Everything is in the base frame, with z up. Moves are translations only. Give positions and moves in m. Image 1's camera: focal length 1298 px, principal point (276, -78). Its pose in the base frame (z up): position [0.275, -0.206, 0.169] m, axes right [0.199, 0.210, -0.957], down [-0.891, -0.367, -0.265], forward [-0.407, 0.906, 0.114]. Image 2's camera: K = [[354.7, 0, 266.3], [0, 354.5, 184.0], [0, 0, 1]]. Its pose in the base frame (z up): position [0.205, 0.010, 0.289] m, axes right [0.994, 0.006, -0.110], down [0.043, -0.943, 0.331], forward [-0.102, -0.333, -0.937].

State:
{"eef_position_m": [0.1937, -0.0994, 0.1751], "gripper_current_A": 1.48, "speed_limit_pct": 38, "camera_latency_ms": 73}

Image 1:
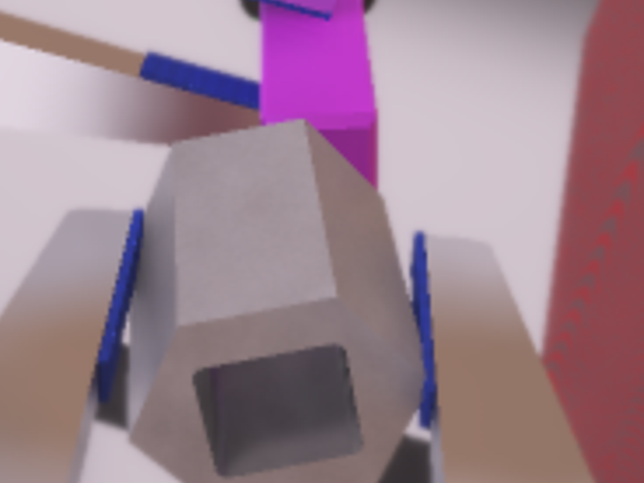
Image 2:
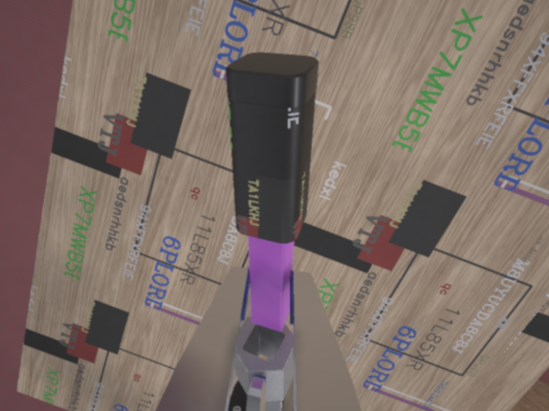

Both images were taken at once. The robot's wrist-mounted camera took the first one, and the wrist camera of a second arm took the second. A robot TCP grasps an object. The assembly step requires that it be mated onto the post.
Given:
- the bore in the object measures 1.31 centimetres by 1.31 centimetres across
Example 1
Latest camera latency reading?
73 ms

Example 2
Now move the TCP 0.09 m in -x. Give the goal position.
[0.1037, -0.0994, 0.1751]

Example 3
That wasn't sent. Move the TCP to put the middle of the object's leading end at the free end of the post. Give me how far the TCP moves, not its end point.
[0.0023, 0.0087, -0.0047]
